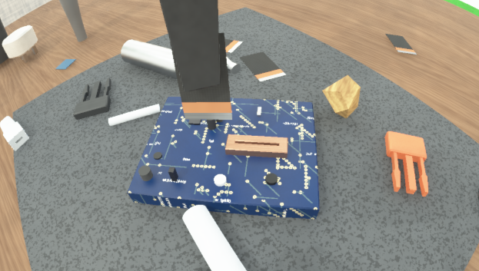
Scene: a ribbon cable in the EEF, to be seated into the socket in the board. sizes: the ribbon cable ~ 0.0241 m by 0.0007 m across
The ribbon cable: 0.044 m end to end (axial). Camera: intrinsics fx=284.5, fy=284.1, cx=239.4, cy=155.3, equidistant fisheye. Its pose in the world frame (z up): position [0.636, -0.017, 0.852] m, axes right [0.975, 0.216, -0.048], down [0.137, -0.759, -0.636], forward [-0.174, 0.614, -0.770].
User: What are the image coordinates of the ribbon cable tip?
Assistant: [208, 119]
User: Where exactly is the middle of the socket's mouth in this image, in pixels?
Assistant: [256, 142]
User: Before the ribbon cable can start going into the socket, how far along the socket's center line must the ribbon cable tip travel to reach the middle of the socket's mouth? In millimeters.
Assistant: 24.3 mm
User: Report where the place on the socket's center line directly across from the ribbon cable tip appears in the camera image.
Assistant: [256, 110]
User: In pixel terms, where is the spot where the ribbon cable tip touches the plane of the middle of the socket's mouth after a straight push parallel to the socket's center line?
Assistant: [213, 150]
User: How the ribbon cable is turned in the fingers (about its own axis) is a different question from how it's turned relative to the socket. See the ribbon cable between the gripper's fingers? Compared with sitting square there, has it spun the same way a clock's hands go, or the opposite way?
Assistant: It has spun the same way as a clock's hands, by 22°.
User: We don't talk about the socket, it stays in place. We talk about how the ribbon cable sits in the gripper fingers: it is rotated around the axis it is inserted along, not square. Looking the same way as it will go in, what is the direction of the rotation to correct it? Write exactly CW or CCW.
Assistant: CCW
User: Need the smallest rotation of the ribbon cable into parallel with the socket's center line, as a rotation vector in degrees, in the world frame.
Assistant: [8, 3, 0]
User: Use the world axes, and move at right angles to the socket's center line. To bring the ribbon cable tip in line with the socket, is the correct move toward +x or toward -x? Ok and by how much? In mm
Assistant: +x, 22.6 mm
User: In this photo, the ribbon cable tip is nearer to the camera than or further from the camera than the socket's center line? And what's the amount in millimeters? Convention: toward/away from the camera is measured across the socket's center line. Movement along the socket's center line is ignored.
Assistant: Nearer, 2.9 mm
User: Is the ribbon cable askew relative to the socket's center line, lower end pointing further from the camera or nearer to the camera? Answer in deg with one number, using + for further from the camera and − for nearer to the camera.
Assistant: -9
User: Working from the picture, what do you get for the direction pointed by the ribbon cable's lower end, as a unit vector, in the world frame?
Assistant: [0.05, -0.14, -0.99]
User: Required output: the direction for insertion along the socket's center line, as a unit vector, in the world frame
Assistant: [0.00, 0.00, -1.00]
